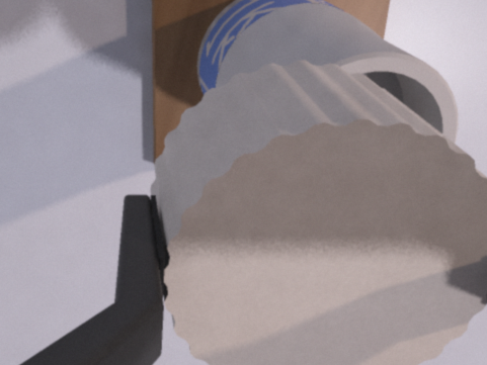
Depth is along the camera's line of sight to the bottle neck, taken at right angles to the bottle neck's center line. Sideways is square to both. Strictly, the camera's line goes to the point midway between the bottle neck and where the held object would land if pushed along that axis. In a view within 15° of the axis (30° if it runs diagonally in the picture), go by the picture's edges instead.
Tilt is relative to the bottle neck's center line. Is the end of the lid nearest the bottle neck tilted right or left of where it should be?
right
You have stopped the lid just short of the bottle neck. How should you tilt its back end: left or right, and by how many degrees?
Right, 2.5°
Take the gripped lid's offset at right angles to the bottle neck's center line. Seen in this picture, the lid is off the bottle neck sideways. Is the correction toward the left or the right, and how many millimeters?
Toward the right, 17.4 mm
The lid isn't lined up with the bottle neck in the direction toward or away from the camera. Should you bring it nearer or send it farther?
Farther
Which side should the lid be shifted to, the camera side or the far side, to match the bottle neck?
The far side, 20.3 mm.
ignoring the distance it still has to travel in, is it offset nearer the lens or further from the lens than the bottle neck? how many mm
nearer the lens, 20.3 mm
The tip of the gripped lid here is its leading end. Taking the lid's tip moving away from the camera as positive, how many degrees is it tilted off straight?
3.2°
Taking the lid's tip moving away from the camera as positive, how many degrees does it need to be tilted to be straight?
-3.2°
